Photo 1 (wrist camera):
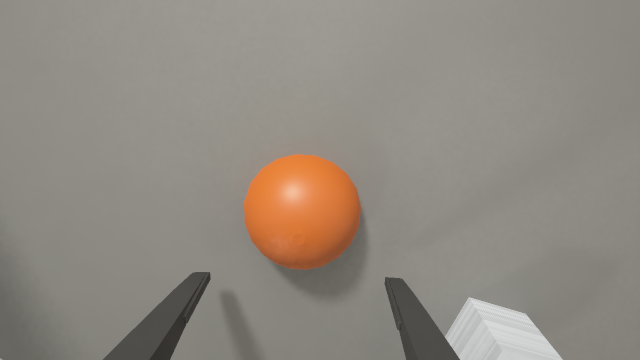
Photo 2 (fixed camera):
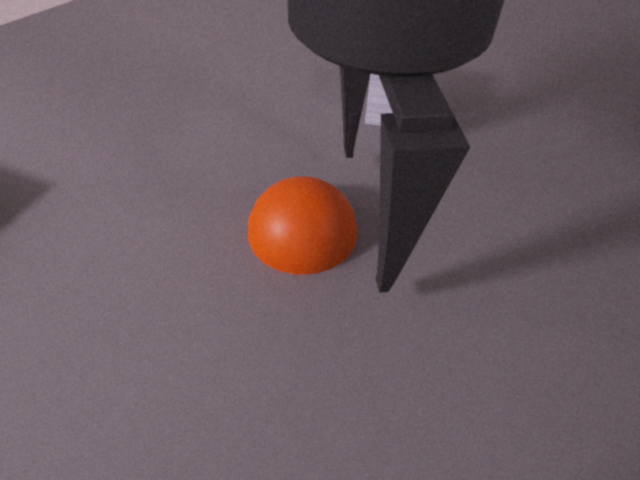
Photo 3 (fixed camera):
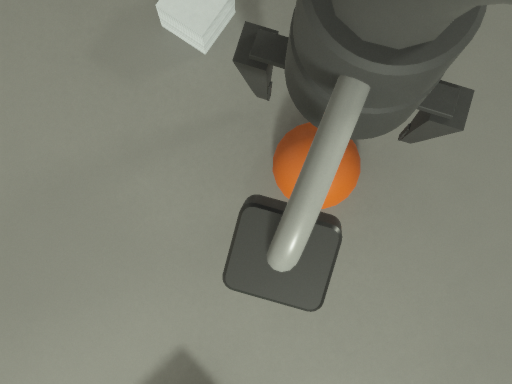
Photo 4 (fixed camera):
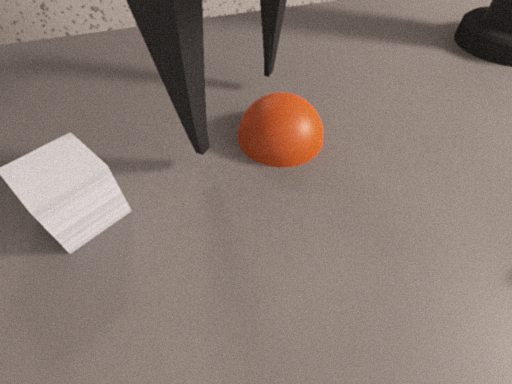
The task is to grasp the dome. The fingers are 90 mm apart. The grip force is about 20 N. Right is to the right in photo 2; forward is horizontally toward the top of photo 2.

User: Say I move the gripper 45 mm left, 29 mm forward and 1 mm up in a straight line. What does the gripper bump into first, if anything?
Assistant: The dome
